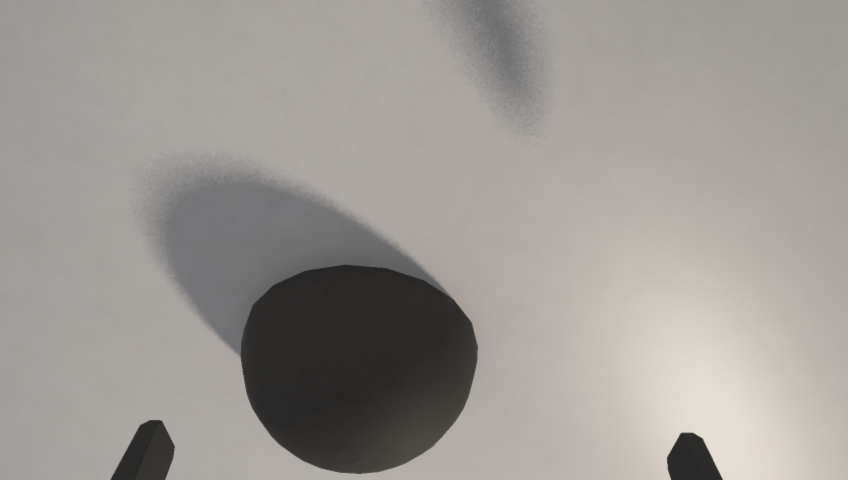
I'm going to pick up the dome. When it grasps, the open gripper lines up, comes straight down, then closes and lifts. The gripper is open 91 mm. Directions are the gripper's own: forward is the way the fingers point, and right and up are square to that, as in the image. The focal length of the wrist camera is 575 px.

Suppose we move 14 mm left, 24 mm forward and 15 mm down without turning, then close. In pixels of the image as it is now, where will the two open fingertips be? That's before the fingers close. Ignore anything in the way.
(162, 375) and (560, 384)

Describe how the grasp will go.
It's held firmly, and lifts cleanly.
